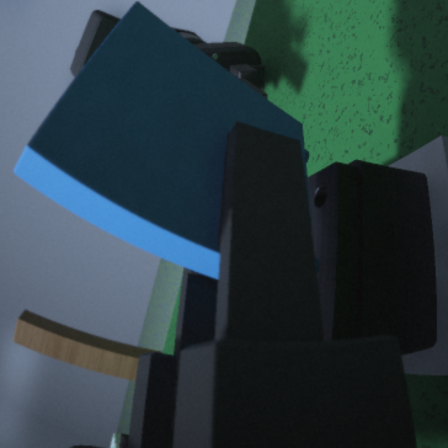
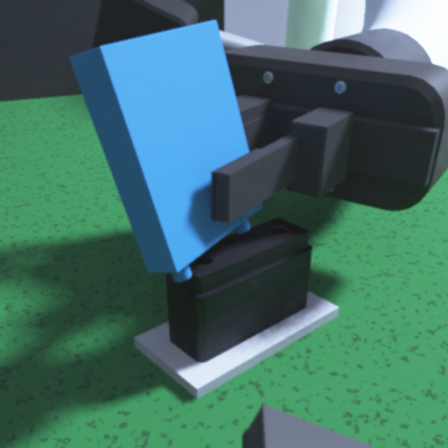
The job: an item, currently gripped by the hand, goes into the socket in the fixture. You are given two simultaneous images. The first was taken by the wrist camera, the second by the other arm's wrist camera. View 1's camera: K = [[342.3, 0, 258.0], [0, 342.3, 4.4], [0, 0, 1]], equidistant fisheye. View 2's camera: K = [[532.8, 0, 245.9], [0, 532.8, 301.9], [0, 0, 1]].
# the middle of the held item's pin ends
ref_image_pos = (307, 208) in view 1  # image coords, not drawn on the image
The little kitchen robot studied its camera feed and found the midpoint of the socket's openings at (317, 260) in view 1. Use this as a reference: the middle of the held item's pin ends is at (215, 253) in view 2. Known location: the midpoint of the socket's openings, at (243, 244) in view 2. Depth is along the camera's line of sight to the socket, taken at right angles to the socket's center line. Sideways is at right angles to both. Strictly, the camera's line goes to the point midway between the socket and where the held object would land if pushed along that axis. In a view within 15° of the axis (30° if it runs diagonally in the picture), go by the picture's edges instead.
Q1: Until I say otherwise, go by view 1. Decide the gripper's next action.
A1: Swing the item's back end 11° toward the bottom of the picture and 13° away from the viewer, pivoting on its tip. Turn it 16° clockwise, as seen from its back end. Shift the item 15.1 mm toward the bottom of the picture and 6.0 mm toward the viewer. Then slide it straight in.
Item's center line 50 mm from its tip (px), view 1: (160, 125)
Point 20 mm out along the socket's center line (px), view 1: (249, 251)
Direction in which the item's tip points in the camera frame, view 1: [0.74, 0.62, 0.26]
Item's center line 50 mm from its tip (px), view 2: (172, 110)
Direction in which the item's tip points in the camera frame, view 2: [0.25, 0.87, 0.44]
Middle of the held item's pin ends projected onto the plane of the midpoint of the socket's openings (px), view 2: (215, 259)
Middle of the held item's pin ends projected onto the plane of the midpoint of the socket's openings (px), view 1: (315, 209)
